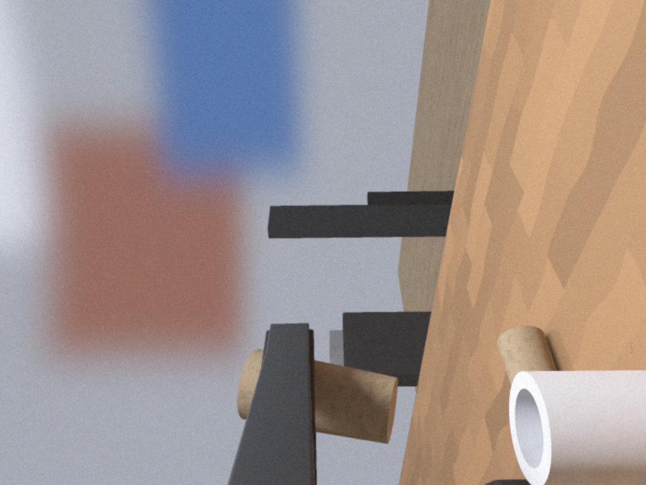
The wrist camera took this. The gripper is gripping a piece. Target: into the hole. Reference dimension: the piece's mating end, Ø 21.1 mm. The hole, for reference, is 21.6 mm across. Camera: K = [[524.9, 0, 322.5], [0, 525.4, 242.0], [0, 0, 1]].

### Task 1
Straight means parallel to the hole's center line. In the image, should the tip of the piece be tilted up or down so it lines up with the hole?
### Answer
up
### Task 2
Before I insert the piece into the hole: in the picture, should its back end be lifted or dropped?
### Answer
Dropped
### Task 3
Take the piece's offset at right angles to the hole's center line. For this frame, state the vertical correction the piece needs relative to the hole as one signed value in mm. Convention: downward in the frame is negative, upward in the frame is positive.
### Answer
-5.1 mm
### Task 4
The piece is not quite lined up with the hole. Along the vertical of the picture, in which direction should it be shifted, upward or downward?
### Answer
Downward
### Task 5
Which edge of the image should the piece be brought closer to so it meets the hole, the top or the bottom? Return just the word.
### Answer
bottom
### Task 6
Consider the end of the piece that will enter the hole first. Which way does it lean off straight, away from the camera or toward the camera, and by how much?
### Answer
Toward the camera, 12°
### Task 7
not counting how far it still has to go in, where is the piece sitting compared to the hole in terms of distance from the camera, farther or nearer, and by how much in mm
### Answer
farther, 6.4 mm
